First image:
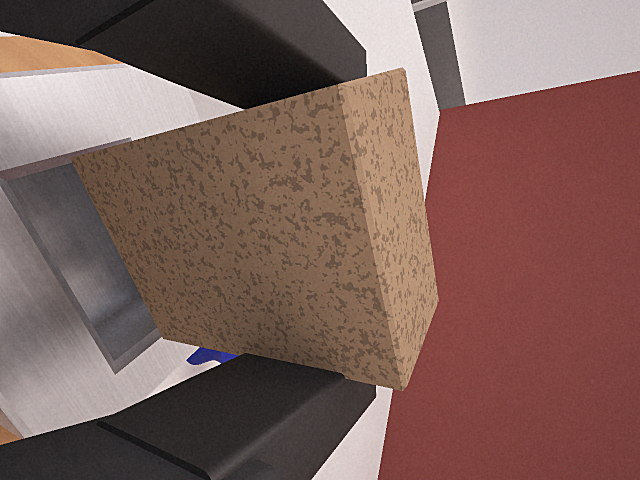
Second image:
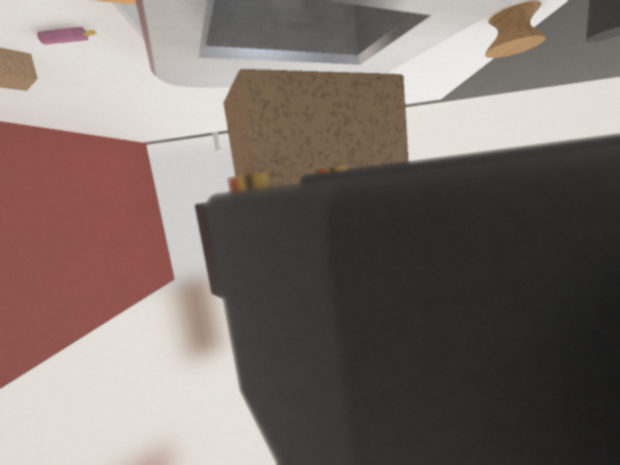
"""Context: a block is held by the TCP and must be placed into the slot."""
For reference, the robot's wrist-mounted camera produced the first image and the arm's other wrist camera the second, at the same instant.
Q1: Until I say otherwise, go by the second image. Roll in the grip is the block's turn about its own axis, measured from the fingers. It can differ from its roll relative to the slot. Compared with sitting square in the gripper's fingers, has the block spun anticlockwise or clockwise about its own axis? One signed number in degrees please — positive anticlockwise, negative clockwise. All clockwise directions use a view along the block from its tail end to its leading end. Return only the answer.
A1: 23.9
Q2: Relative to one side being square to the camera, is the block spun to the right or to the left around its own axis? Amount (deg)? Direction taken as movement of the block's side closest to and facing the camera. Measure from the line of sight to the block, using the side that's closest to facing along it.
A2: right, 26.2°
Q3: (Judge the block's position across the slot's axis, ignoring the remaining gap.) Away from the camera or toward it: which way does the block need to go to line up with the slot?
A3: toward
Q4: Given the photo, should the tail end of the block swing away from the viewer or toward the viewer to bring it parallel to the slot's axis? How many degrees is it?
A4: away, 0.3°
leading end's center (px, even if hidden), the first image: (163, 234)
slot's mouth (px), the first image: (123, 253)
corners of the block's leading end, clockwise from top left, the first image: (73, 160), (165, 135), (225, 284), (162, 334)
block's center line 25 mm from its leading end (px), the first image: (245, 231)
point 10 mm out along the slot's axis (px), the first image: (149, 253)
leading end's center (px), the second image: (310, 86)
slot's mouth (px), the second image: (308, 37)
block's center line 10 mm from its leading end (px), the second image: (315, 127)
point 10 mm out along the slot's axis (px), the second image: (313, 83)
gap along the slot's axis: 9.0 mm
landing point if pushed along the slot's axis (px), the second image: (306, 48)
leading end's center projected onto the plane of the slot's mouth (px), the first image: (140, 235)
